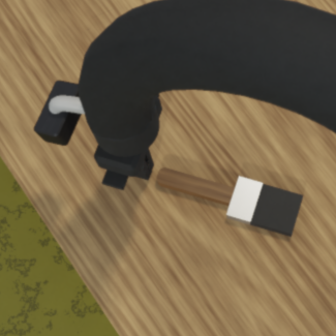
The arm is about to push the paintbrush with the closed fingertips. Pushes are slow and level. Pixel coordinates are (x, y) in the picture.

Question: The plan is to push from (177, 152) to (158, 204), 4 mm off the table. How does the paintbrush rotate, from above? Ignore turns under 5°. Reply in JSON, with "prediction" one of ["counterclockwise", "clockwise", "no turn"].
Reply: {"prediction": "counterclockwise"}
